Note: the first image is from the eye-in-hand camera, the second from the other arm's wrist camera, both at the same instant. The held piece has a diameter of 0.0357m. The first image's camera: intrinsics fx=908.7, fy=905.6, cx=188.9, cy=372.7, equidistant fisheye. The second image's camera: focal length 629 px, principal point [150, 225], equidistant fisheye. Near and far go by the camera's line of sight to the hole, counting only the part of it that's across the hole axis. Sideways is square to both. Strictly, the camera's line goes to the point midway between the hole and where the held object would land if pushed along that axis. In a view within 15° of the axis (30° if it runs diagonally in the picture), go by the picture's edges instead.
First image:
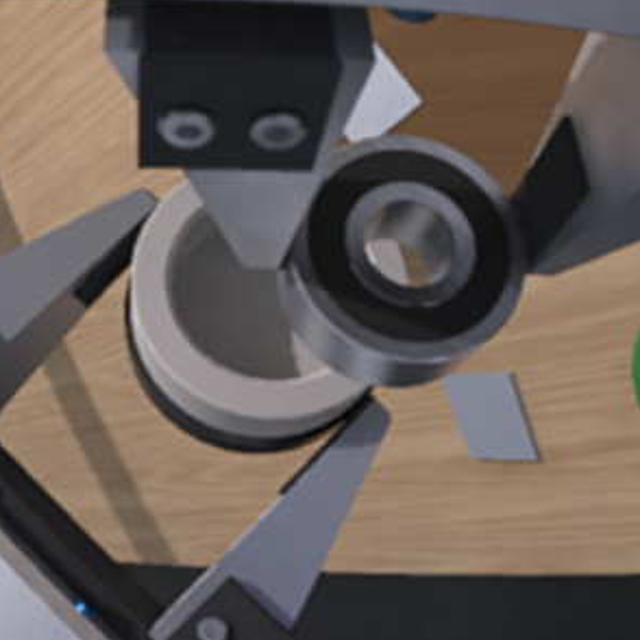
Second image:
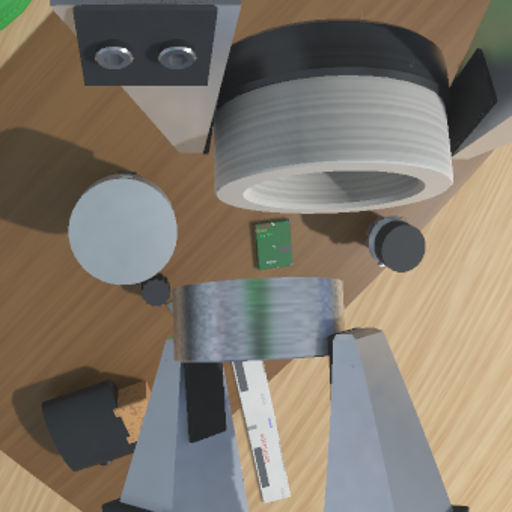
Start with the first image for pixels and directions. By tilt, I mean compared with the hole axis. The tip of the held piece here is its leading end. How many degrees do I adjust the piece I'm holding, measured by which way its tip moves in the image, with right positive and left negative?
-2°
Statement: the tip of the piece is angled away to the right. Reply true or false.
true
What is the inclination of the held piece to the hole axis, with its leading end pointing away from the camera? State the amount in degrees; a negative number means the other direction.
2
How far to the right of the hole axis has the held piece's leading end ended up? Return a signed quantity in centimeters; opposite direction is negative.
1.69
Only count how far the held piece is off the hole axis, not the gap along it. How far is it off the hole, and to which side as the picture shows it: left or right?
16.9 mm to the right
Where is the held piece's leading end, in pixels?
[389, 278]
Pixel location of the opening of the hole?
[273, 280]
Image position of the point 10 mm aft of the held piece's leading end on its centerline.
[403, 254]
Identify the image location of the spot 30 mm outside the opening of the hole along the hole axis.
[301, 206]
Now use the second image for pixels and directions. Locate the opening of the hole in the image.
[334, 192]
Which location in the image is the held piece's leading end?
[257, 287]
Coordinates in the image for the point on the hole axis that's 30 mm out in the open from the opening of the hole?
[339, 338]
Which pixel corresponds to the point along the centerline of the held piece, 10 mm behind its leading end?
[259, 334]
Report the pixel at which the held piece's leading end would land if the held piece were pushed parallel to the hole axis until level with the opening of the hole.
[255, 198]
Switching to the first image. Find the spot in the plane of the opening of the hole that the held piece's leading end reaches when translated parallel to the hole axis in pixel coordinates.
[361, 317]
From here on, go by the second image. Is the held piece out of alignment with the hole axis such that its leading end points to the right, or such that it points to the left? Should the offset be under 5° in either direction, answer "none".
none
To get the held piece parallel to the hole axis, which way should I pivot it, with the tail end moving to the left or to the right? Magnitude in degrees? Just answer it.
2° left
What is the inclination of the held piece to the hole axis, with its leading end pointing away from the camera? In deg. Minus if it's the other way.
2
